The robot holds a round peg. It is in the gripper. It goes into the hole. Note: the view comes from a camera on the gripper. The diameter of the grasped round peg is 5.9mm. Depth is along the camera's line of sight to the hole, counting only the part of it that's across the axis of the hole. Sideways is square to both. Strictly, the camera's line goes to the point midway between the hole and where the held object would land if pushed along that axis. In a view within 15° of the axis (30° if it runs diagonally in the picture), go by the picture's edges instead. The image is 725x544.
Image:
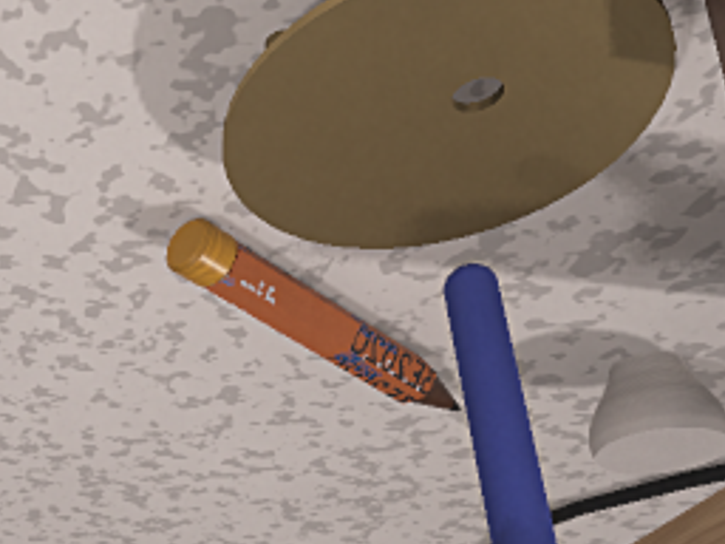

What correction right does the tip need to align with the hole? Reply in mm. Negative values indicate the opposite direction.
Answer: +3

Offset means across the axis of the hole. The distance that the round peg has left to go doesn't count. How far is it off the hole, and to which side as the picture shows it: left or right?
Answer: 3 mm to the left

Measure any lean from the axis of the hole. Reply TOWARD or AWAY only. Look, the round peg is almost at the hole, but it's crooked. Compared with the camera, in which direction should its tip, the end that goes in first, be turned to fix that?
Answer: TOWARD

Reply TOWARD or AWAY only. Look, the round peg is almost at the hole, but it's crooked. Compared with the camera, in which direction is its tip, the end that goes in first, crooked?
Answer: AWAY

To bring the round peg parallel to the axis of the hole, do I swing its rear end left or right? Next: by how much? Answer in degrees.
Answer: 4° left

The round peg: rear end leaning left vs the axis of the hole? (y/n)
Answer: no
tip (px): [466, 269]
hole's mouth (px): [477, 95]
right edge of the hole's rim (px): [504, 87]
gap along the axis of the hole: 29 mm
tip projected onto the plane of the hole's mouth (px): [447, 96]
